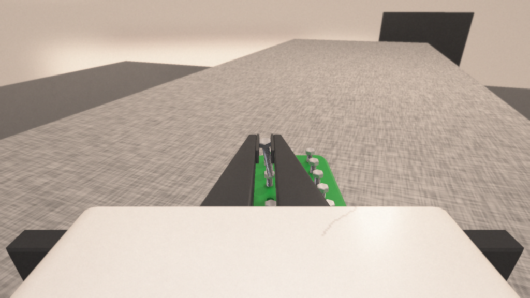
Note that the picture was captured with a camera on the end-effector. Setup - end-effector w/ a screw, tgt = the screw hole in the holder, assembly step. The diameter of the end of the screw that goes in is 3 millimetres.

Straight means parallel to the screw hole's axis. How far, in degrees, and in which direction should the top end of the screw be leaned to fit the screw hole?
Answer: 8° to the right
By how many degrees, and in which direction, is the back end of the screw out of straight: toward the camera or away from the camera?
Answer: 7°, toward the camera
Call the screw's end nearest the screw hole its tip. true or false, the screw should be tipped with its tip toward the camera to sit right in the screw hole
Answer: true
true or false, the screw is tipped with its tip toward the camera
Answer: false
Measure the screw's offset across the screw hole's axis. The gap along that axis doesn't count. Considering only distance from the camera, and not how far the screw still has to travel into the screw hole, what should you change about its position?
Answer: Move it closer to the camera
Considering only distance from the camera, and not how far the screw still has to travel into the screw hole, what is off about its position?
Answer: It is too far from the camera
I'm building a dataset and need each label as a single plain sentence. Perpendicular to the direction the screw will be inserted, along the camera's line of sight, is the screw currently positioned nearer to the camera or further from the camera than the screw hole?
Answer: It is positioned further from the camera.
